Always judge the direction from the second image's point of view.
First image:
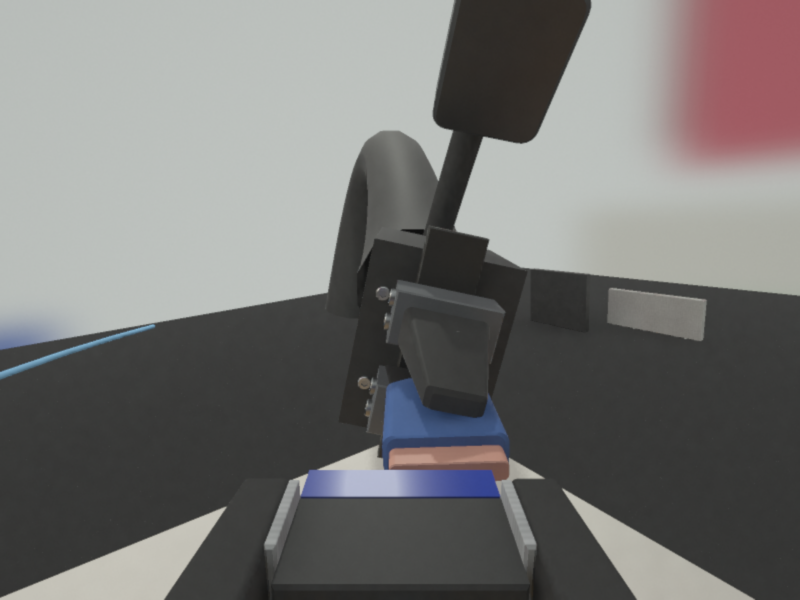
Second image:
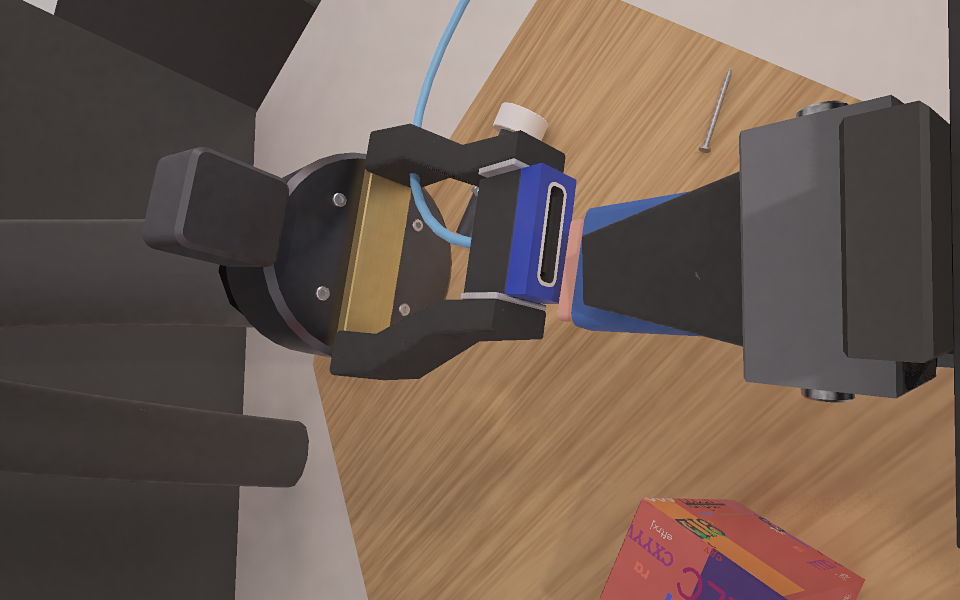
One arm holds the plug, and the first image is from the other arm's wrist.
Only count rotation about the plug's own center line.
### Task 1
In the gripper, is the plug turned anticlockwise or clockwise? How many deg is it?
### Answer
clockwise, 14°
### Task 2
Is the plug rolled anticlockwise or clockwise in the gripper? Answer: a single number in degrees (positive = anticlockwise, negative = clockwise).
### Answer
-14
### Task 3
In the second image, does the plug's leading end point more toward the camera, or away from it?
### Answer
away
